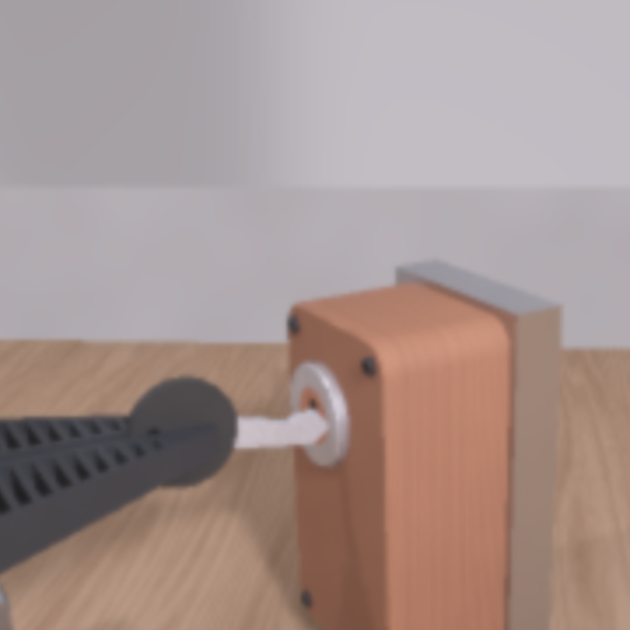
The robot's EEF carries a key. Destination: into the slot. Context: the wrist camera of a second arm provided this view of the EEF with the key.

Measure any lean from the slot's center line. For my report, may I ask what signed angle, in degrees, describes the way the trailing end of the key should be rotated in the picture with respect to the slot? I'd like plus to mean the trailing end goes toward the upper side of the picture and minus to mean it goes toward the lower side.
-8.8°
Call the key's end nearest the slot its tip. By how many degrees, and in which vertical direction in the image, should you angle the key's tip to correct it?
8.8° up
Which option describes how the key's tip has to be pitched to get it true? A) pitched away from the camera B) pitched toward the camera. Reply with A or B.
B
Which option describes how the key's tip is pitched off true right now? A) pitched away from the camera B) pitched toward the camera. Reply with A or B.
A
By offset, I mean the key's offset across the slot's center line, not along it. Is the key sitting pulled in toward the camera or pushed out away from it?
Pulled in toward the camera, 7.0 mm.
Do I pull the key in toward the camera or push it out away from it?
Push it out away from the camera, 7.0 mm.
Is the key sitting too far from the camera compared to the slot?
No
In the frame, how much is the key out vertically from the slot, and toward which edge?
2.6 mm, toward the bottom edge
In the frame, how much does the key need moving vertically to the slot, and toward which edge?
2.6 mm, toward the top edge
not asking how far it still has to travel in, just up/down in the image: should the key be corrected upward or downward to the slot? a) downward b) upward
b
